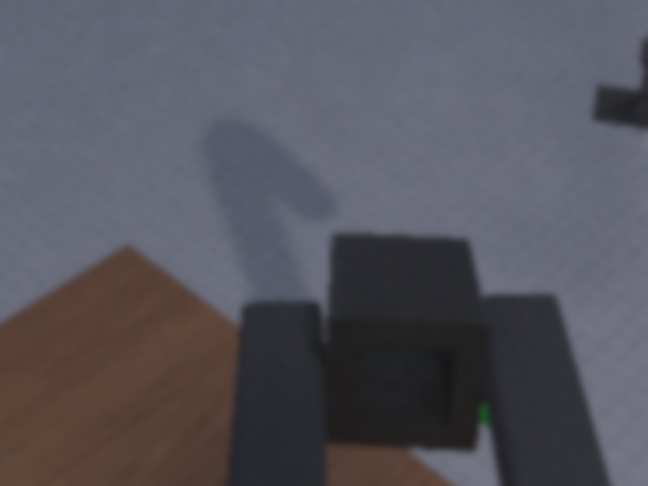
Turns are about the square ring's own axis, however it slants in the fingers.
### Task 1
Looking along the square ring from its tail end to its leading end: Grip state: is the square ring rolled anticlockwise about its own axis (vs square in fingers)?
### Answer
no
